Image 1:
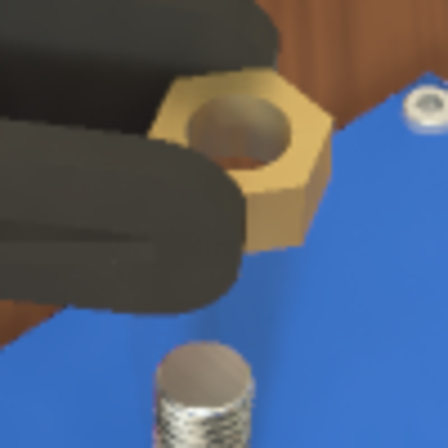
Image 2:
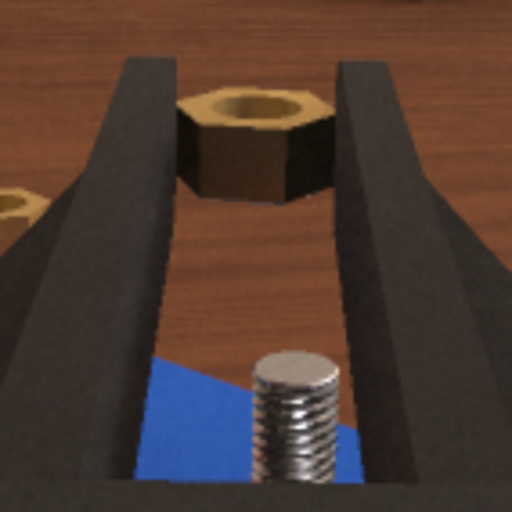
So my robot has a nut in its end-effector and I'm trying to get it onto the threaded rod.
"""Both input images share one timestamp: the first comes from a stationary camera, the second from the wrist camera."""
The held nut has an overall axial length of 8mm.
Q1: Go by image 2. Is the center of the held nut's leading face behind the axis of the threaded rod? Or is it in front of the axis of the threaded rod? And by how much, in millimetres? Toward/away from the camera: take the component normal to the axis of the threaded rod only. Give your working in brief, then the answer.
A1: Image 2: bottom at [255, 181], threaded rod at [296, 367]
Image 1: bottom at [237, 194], threaded rod at [203, 375]
Let g be the gap along the axis, d the offset away from image 2's camera, and s the offset to the right in image 2
s ≈ -5.0 mm
In image 2 it looks 20.3 mm out along the axis: 0.92 g + 0.4 d + 0.01 s = 20.3
In image 1 it looks 2.8 mm across the axis (right is positive): 0.99 d - 0.14 s = 2.8
Solving: g = 21.2 mm, d = 2.1 mm
Answer: behind, 2.1 mm
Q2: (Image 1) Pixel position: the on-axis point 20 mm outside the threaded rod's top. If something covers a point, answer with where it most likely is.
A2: [207, 238]
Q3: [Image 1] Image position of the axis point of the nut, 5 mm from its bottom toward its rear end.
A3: [238, 158]
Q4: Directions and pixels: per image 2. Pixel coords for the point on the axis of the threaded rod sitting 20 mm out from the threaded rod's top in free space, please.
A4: [300, 199]
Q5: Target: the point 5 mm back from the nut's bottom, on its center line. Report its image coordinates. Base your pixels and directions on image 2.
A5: [255, 138]
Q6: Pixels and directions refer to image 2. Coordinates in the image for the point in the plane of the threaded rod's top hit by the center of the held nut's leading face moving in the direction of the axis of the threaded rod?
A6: [252, 359]
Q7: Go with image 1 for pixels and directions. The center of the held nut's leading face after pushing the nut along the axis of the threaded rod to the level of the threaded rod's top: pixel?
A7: [232, 341]
